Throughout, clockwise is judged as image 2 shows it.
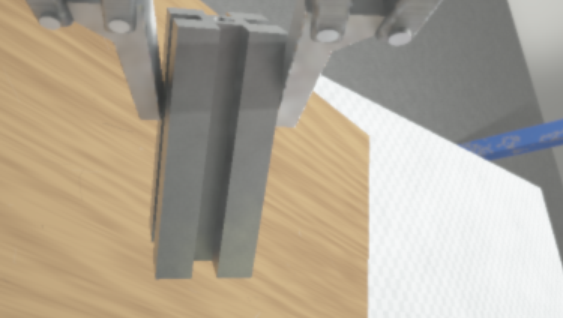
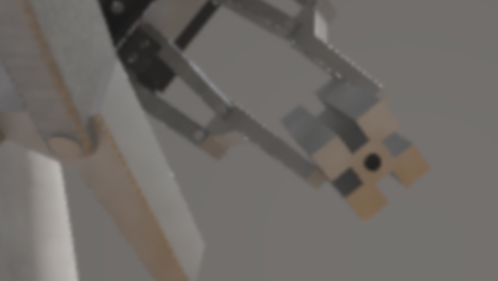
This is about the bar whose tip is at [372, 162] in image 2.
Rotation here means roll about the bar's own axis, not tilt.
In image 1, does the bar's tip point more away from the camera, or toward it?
Away
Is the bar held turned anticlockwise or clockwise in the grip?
Clockwise
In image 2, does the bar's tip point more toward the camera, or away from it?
Toward
